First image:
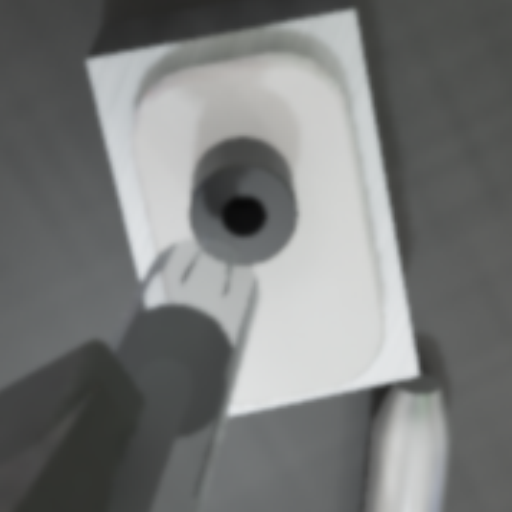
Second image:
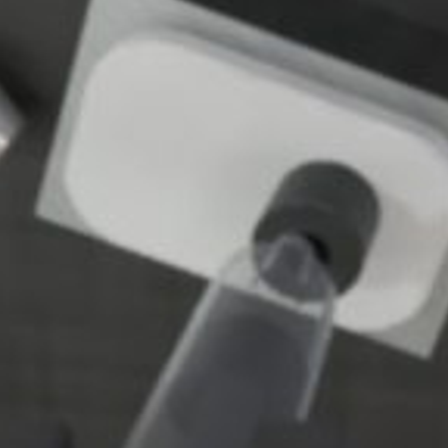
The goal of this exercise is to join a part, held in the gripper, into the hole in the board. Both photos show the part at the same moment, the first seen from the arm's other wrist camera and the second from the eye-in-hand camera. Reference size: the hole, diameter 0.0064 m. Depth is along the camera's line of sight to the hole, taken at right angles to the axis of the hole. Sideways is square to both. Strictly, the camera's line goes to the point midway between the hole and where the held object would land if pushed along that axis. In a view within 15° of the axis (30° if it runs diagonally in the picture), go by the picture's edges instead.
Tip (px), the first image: (219, 248)
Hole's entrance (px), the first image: (243, 216)
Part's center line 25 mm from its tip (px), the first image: (188, 326)
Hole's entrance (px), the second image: (306, 254)
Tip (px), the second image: (293, 252)
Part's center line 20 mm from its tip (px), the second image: (266, 318)
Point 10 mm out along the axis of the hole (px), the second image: (288, 292)
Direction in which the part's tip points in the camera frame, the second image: [0.00, -0.28, 0.96]
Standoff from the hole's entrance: 6.9 mm
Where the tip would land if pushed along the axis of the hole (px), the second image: (305, 227)
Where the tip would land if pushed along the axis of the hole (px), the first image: (219, 230)
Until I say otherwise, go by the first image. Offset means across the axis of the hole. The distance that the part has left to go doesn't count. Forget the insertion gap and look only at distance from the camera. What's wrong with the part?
Too far from the camera.
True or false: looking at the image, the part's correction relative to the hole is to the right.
True
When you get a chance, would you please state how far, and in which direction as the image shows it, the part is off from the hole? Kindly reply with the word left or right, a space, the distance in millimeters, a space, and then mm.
left 3.4 mm
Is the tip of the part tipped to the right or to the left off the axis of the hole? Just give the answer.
Right
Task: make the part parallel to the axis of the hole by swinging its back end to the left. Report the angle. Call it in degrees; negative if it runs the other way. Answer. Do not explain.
-8
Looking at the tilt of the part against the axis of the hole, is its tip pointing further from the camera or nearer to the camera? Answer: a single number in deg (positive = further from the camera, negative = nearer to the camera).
1
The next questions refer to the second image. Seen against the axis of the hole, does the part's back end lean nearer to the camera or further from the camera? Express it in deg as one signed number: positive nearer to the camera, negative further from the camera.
8
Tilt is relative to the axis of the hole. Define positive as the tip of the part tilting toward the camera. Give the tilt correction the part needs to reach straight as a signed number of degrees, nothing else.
8
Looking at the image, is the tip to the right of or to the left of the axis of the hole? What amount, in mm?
1.6 mm left
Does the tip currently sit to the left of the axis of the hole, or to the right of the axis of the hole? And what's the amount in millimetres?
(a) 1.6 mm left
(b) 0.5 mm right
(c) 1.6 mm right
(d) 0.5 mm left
a
